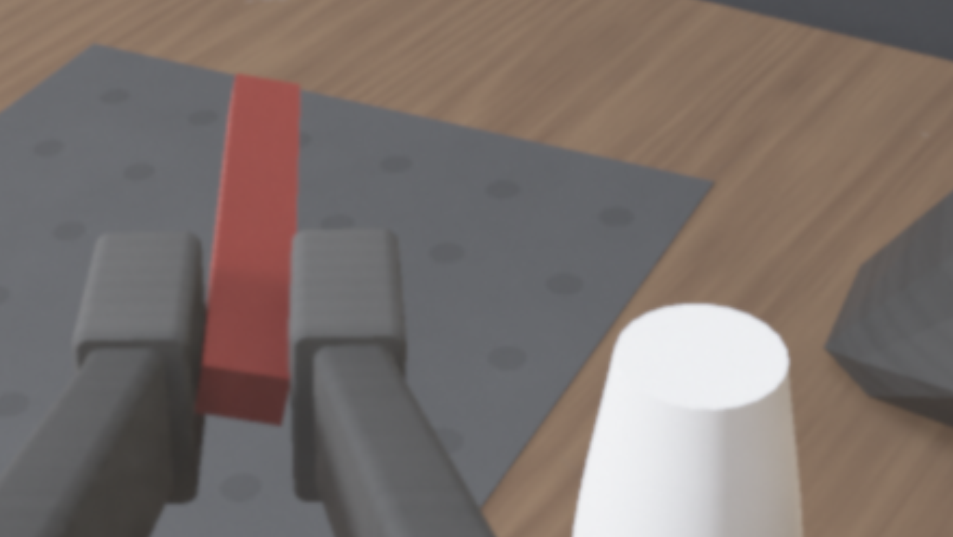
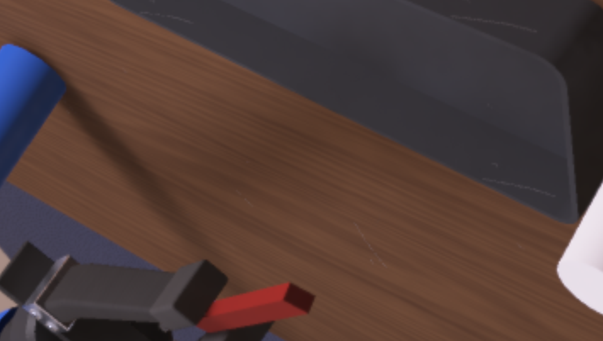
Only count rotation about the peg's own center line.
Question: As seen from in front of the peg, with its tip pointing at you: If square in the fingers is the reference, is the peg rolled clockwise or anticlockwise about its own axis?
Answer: Anticlockwise
